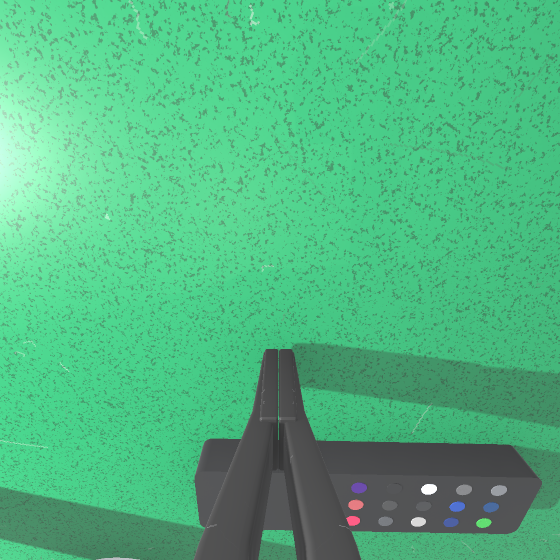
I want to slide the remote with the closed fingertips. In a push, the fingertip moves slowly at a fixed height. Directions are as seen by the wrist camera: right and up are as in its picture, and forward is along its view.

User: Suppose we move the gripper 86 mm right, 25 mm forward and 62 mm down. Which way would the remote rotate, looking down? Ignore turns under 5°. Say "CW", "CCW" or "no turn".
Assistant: CW

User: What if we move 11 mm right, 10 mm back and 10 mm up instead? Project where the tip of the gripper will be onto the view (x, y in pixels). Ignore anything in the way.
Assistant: (307, 354)
